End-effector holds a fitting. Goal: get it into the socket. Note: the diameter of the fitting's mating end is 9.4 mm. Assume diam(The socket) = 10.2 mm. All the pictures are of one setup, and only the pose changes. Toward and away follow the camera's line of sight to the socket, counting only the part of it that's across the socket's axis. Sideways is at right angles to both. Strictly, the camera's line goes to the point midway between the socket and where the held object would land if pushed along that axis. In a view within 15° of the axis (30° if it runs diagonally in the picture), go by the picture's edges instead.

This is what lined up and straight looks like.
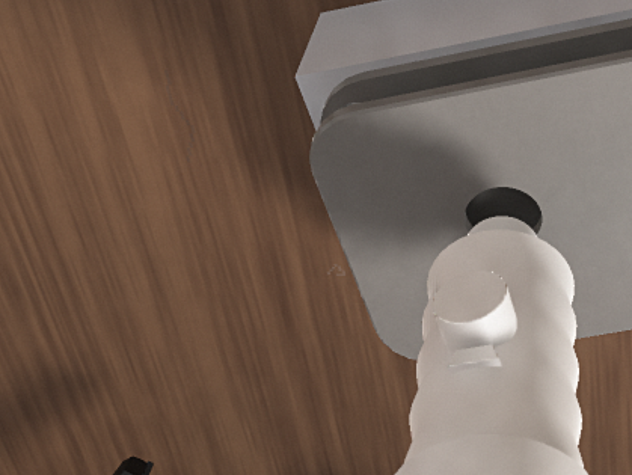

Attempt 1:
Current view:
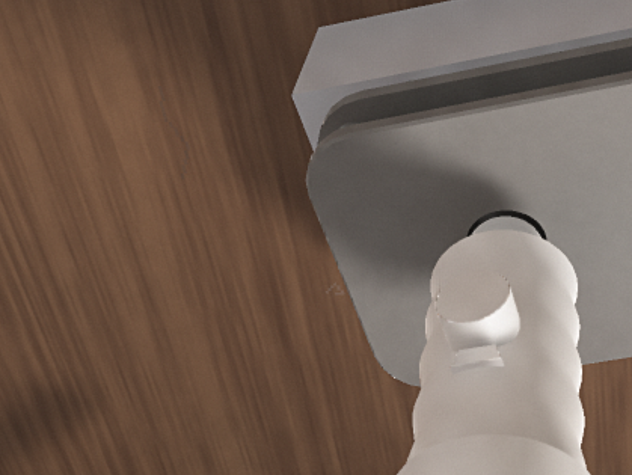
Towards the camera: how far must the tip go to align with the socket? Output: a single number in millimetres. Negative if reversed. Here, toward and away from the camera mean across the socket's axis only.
0

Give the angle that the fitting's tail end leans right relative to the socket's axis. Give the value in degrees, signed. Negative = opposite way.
0

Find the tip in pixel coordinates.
(505, 244)

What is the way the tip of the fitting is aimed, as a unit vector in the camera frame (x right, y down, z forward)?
[0.01, -0.51, 0.86]

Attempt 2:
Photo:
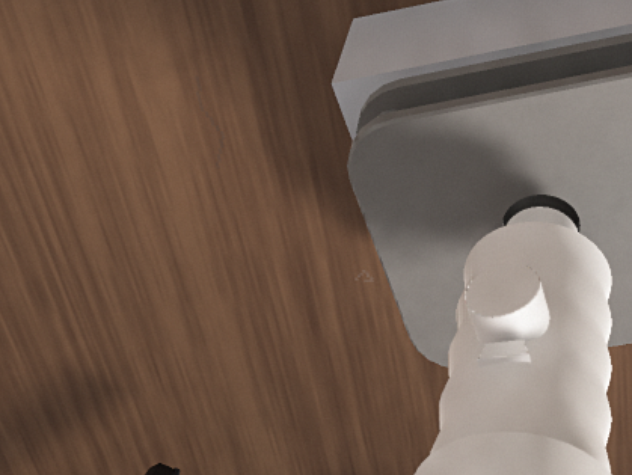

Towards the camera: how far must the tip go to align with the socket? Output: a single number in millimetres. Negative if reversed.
-2

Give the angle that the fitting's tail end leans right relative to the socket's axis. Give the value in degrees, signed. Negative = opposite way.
-4

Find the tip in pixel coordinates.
(541, 235)

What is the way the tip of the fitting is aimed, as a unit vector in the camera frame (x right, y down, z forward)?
[0.07, -0.53, 0.85]

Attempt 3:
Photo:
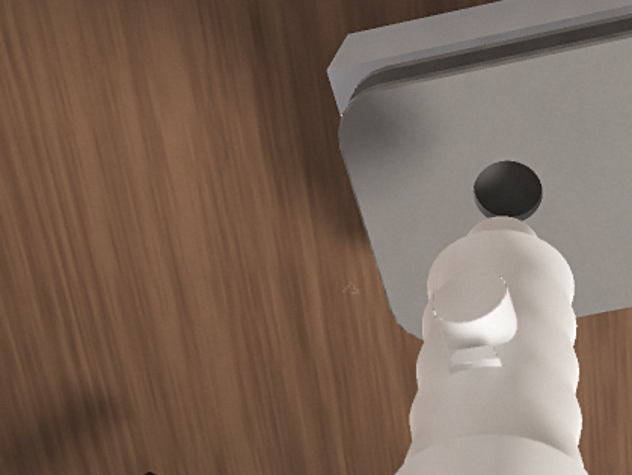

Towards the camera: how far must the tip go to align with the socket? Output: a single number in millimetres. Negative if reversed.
-3

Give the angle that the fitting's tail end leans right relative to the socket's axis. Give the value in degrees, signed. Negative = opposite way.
0

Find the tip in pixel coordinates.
(502, 244)

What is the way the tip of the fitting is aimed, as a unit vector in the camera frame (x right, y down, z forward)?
[0.00, -0.51, 0.86]

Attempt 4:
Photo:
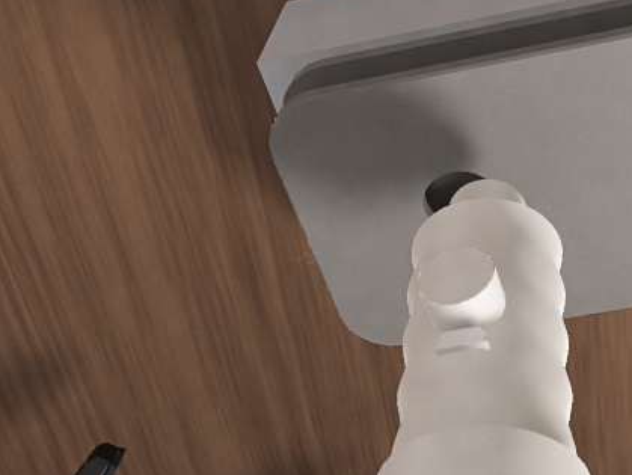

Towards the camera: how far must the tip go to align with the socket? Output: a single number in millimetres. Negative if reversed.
-6

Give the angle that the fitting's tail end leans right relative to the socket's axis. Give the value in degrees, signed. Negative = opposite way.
2

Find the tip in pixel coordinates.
(487, 207)

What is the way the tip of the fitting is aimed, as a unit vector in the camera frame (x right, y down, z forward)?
[-0.02, -0.59, 0.81]

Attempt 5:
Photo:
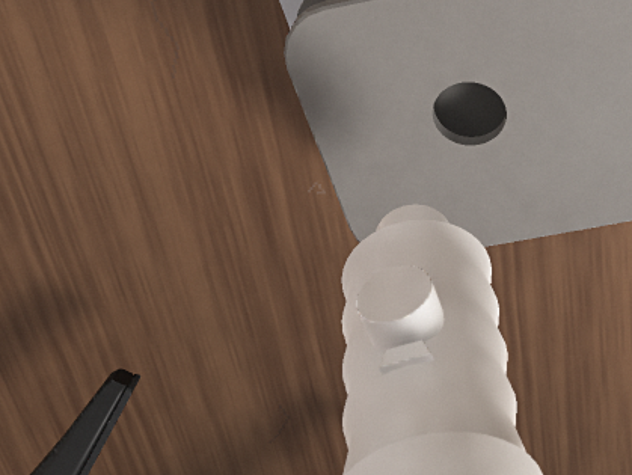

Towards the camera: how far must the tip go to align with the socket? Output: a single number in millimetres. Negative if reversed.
7

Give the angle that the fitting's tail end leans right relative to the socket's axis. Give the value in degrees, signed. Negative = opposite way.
9

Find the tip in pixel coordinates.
(413, 232)

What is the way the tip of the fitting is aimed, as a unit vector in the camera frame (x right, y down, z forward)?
[-0.16, -0.53, 0.83]

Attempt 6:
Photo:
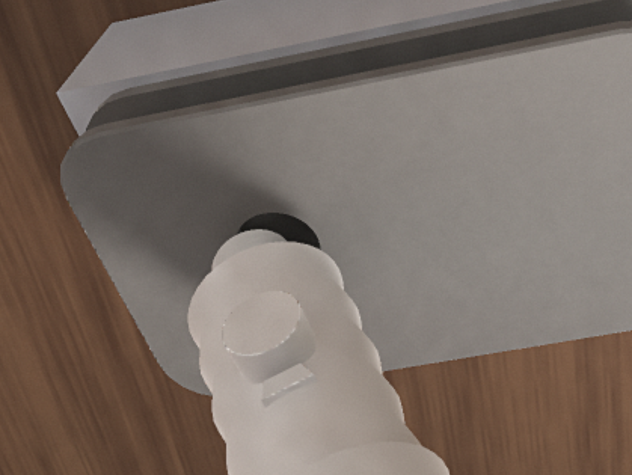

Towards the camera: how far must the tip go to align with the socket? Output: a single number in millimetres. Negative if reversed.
1

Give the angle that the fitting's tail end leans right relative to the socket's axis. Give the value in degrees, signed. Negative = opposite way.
24

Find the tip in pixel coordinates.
(251, 259)

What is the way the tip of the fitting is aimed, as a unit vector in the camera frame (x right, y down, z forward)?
[-0.43, -0.49, 0.76]

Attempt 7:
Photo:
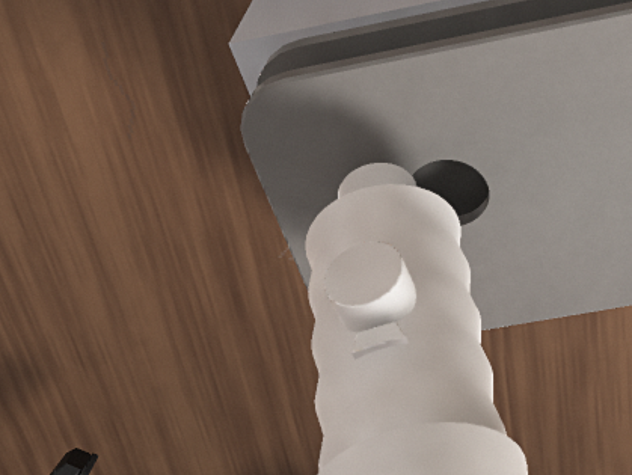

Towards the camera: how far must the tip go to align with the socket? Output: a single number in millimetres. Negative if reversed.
-1

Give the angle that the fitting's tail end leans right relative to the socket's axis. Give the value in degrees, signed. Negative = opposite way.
14

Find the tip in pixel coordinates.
(377, 190)

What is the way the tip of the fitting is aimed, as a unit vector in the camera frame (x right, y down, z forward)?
[-0.21, -0.62, 0.75]
